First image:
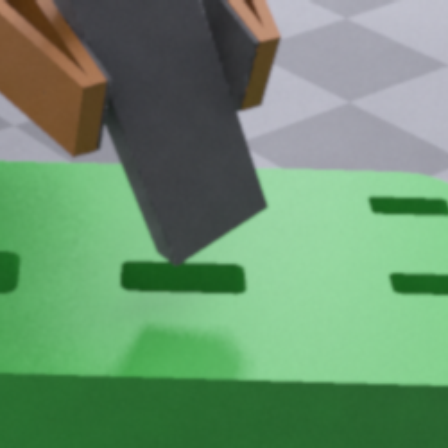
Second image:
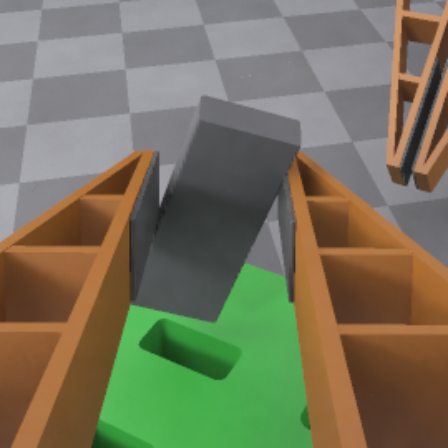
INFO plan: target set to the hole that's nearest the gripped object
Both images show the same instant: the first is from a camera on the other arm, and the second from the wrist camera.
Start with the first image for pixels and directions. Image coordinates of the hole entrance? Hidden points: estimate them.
[183, 277]

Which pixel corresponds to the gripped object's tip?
[212, 229]

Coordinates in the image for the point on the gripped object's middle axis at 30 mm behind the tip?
[151, 65]

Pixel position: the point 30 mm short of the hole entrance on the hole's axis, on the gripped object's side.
[195, 110]

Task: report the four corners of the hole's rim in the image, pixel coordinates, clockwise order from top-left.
[120, 260], [244, 263], [247, 294], [120, 291]

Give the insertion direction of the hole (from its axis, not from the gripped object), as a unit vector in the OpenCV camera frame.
[-0.03, 0.75, 0.66]

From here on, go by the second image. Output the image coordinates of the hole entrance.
[190, 348]

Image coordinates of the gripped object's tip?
[174, 299]

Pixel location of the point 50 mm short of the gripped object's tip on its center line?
[250, 121]

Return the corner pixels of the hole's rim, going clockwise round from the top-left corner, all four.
[161, 316], [245, 350], [222, 383], [135, 346]

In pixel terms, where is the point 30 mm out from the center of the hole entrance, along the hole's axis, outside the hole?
[180, 230]

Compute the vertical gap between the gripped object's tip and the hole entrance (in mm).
10.1 mm

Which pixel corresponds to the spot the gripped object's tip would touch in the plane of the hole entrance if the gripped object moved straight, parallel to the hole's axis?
[177, 337]

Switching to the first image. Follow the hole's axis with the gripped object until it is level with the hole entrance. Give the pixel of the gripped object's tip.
[207, 282]

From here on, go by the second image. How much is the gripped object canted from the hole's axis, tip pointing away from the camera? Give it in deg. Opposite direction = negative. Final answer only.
12

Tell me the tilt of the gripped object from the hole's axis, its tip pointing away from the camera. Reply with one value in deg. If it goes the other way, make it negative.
12

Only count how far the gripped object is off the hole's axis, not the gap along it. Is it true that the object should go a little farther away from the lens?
No

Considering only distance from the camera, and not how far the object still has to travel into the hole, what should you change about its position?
Move it closer to the camera

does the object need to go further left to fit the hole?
no

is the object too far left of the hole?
yes

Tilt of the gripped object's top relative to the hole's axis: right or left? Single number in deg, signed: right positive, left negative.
18

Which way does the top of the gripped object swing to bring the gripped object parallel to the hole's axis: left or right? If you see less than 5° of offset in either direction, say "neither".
Left

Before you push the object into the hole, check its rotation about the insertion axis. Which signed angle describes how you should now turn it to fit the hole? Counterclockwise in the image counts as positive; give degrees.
-29°

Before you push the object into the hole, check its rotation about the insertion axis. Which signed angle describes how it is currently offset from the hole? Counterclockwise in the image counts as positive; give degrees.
+29°

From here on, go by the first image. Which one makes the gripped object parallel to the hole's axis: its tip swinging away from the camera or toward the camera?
Toward
